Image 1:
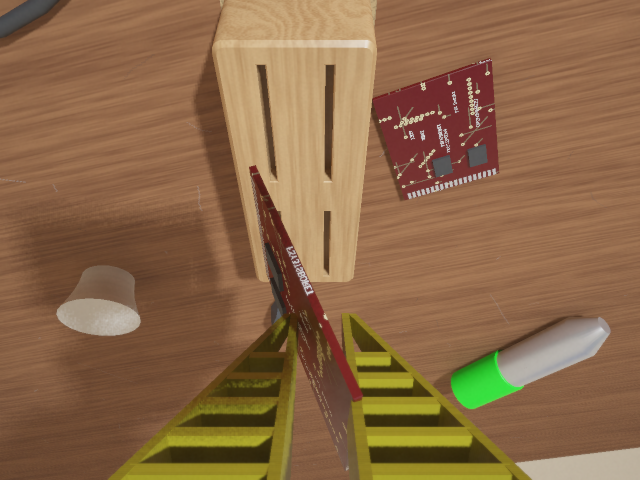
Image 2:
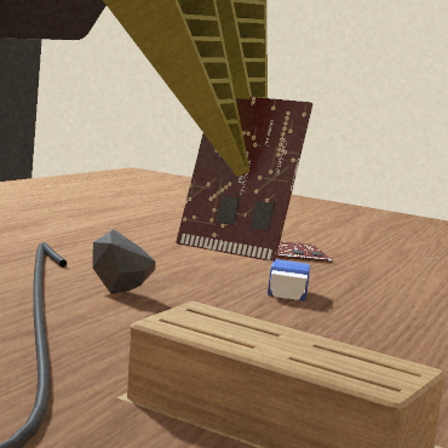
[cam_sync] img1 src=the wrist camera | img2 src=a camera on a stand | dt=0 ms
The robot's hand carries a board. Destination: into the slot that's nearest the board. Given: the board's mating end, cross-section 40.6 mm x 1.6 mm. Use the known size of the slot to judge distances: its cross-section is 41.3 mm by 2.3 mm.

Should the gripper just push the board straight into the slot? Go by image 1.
Not yet. Tilt the board's rear end 20.9 degrees left and 6.5 degrees away from the camera, pivoting on its leading end. Shift the board 1 mm left and 5 mm towards the camera. Then slide it straight in.
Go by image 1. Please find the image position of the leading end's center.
(261, 226)
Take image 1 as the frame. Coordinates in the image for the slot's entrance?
(267, 130)
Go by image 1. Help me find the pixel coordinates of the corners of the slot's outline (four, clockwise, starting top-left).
(256, 66), (265, 66), (277, 181), (270, 181)
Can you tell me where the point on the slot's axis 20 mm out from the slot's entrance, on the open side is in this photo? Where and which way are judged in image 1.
(262, 180)
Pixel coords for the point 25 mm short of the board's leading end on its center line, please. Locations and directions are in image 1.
(294, 303)
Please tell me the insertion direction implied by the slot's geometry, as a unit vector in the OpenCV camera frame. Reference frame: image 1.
[0.00, -0.79, 0.61]
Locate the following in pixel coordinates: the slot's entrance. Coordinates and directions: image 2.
(205, 333)
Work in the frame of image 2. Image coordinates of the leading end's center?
(223, 252)
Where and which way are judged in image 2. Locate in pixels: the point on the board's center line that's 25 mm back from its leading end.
(240, 184)
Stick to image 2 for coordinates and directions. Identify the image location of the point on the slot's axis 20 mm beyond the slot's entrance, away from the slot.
(209, 280)
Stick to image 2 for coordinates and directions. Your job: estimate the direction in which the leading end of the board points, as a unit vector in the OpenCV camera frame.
[-0.23, 0.97, -0.06]
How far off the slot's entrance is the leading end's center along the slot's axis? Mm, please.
31 mm
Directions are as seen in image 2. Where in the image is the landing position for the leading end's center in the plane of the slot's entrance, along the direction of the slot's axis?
(217, 336)
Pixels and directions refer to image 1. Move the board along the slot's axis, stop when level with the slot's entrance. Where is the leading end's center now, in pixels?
(269, 144)
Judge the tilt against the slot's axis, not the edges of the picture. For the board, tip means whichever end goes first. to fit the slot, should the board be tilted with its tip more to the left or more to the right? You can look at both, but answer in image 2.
right
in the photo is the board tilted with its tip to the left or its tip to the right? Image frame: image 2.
left
